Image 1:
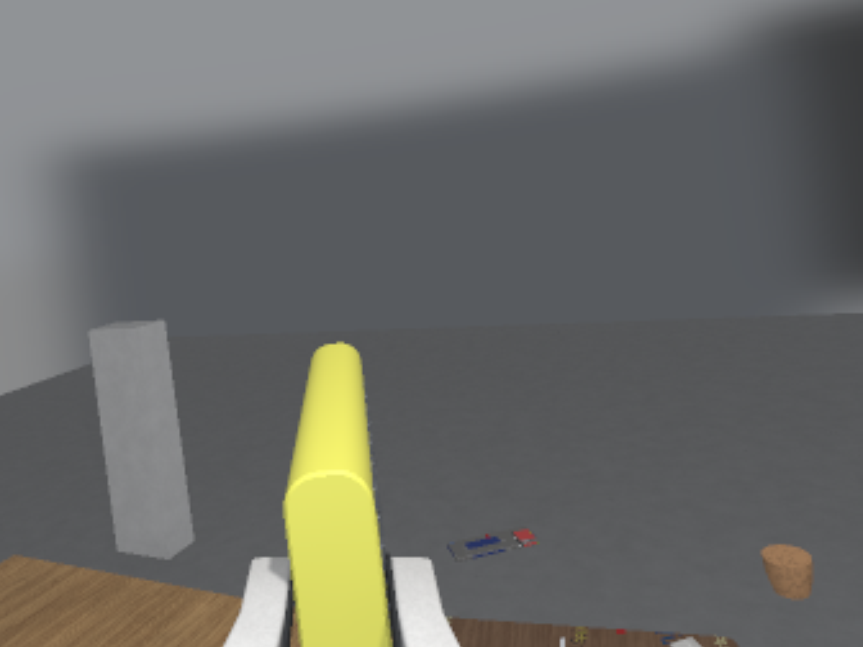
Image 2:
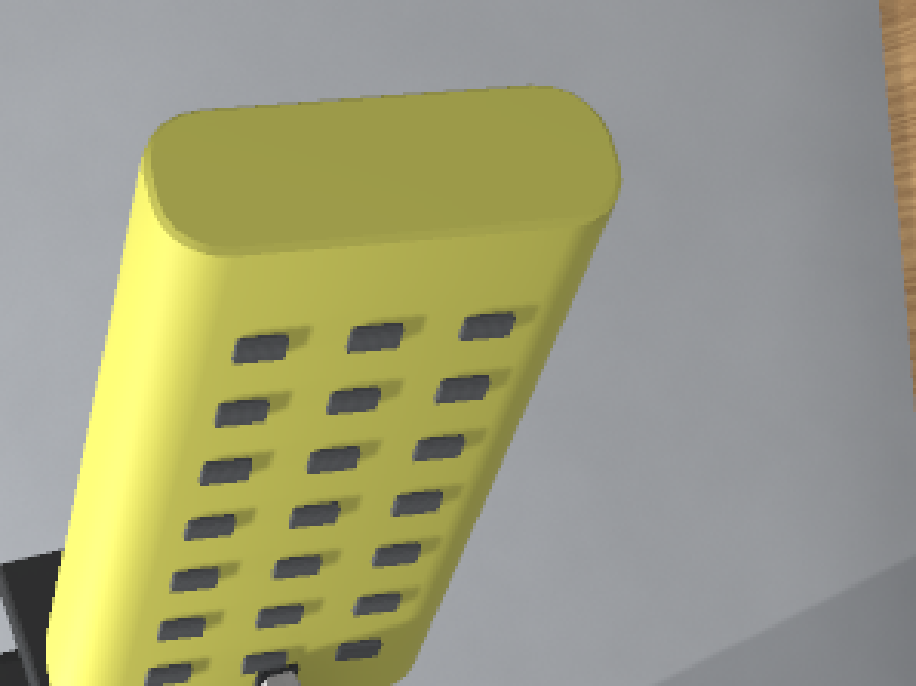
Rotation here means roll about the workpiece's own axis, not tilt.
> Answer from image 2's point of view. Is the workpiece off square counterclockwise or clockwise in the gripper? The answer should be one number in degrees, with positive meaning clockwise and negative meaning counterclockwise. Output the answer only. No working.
7

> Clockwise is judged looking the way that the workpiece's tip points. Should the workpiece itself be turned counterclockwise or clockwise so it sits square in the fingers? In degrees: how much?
Clockwise, 7°

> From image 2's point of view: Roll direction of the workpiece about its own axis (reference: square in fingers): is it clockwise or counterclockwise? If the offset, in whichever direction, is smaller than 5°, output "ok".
Clockwise
